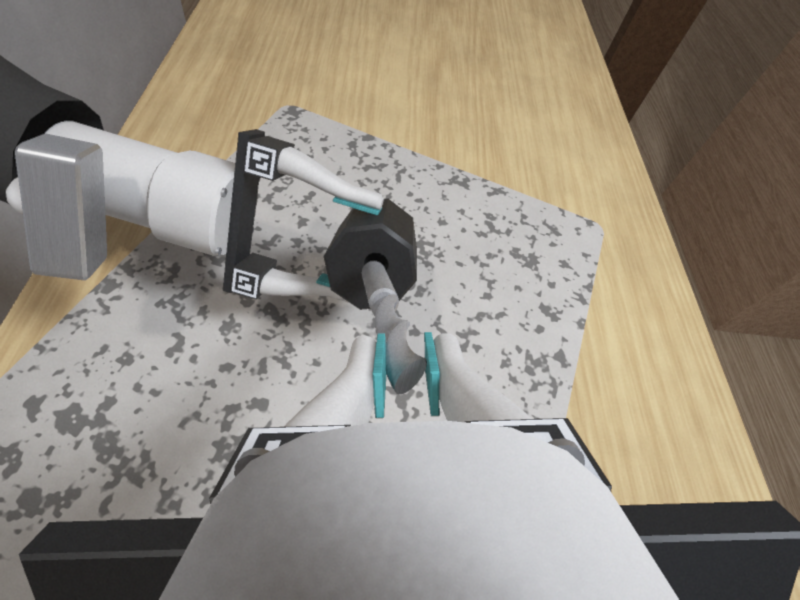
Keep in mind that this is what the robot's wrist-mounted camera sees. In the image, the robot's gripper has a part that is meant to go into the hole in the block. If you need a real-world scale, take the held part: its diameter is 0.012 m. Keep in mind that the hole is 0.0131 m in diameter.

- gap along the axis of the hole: 10.7 mm
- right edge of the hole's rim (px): (387, 267)
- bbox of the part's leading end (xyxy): [364, 263, 382, 281]
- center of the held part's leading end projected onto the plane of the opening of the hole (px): (375, 264)
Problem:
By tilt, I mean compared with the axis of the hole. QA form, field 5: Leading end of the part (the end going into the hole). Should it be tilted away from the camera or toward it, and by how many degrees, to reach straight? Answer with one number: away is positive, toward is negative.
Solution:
-11°
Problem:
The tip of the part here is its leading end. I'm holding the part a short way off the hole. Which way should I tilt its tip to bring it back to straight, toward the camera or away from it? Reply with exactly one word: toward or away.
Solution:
toward
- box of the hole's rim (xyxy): [363, 253, 388, 275]
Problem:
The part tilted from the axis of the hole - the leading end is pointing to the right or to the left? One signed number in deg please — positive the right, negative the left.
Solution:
-8
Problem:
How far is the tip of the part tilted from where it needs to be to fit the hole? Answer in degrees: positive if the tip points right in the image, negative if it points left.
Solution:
-8°
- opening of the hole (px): (375, 264)
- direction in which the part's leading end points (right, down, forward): [-0.14, -0.30, 0.94]
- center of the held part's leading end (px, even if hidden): (373, 272)
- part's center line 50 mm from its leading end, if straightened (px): (363, 318)
